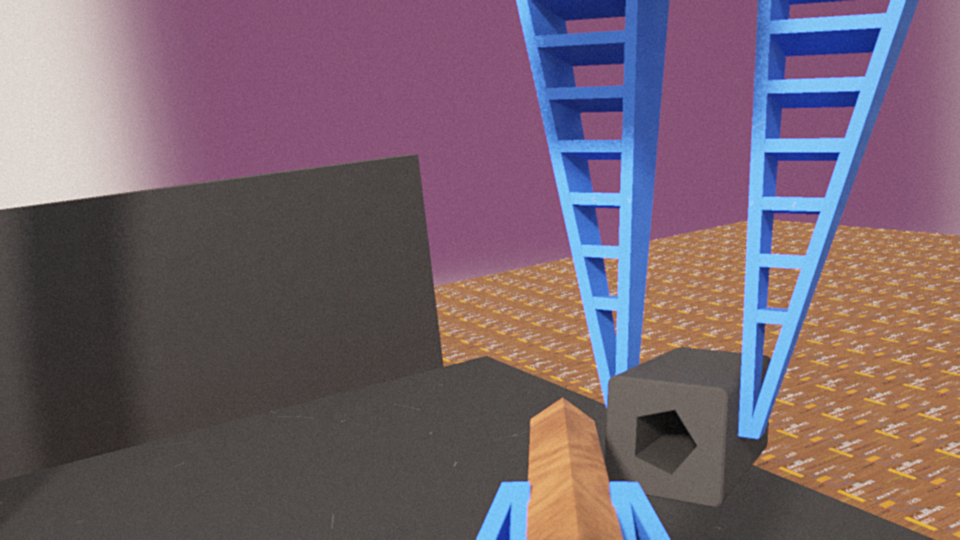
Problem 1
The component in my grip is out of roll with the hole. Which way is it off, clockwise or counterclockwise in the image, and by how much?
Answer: Counterclockwise, by 19°.

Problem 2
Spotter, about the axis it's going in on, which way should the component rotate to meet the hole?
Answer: Clockwise

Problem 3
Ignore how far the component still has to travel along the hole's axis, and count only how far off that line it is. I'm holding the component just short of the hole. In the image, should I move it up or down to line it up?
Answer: down

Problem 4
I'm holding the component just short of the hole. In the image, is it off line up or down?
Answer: up

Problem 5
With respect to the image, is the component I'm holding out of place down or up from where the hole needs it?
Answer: up

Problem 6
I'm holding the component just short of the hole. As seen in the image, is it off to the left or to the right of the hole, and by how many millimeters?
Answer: To the left, 14.4 mm

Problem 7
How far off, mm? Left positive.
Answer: 14.4 mm

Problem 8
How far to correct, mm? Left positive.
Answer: -14.4 mm

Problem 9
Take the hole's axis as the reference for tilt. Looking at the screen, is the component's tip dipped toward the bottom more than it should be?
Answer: No

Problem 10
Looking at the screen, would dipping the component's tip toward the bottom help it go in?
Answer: Yes

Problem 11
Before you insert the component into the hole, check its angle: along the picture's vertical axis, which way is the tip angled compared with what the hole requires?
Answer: Up

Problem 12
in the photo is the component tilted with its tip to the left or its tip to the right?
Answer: left

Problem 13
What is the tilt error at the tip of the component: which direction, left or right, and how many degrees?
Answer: Left, 23°

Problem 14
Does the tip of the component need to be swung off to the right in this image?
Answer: Yes.
